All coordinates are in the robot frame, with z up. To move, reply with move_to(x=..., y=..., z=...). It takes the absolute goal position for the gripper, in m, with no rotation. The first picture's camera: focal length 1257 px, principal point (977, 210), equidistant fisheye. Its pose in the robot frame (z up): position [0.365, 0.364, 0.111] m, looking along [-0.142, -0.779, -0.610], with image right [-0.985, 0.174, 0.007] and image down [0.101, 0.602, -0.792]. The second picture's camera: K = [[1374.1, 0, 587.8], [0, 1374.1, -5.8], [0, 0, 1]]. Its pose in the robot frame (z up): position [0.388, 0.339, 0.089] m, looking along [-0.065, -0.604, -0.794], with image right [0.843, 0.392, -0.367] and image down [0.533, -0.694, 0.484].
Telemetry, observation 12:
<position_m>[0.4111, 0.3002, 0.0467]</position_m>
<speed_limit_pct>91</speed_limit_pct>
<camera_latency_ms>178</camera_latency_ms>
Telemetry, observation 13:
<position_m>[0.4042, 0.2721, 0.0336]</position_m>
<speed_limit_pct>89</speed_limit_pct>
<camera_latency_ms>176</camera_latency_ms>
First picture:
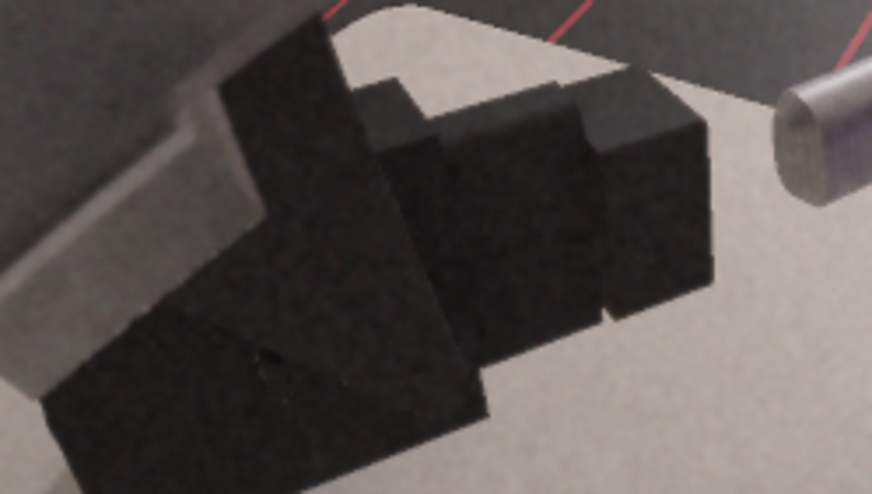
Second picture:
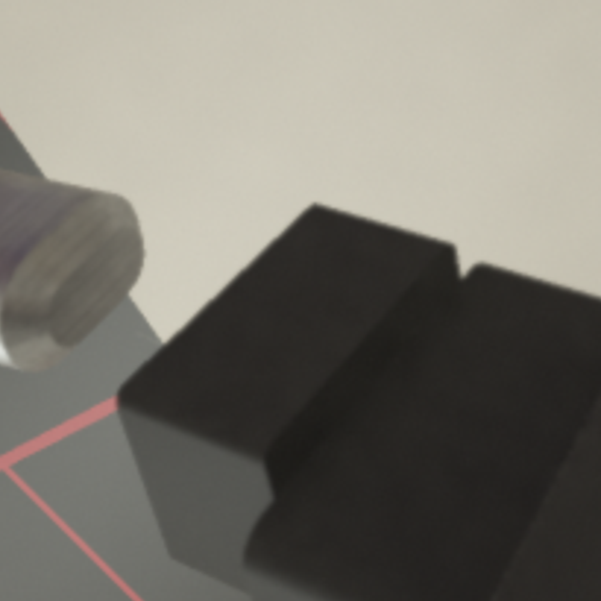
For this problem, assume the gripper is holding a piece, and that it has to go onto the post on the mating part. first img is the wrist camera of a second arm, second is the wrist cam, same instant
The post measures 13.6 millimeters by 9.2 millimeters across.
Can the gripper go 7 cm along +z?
move_to(x=0.4042, y=0.2721, z=0.1036)

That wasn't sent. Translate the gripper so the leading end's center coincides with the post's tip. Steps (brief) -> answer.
Now at [0.4042, 0.2721, 0.0336]
Move by [-0.0115, -0.0006, 0.0003]
x: 0.4042 - 0.0115 = 0.3927
y: 0.2721 - 0.0006 = 0.2715
z: 0.0336 + 0.0003 = 0.0339
Final answer: move_to(x=0.3927, y=0.2715, z=0.0339)
